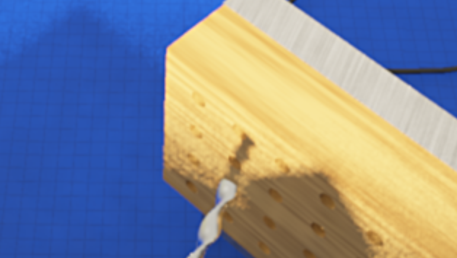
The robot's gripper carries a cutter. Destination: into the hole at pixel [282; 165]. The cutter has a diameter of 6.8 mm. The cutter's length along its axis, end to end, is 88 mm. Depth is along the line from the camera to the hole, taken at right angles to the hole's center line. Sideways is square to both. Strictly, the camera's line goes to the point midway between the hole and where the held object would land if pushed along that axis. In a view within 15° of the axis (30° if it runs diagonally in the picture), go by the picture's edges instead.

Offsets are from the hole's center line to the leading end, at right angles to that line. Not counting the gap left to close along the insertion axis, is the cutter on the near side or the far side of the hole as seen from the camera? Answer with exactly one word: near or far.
near
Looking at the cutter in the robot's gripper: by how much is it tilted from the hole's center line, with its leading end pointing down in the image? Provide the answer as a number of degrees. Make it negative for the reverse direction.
-20.5
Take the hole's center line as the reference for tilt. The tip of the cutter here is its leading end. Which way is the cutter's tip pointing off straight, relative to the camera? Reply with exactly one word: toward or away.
away
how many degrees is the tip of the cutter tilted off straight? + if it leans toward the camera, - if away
-7.6°
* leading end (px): (230, 184)
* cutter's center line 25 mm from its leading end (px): (203, 245)
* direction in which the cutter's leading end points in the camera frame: [0.39, -0.75, 0.54]
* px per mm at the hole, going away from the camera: 1.3
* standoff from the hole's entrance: 31.1 mm
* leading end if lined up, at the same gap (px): (225, 217)
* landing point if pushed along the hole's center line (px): (290, 131)
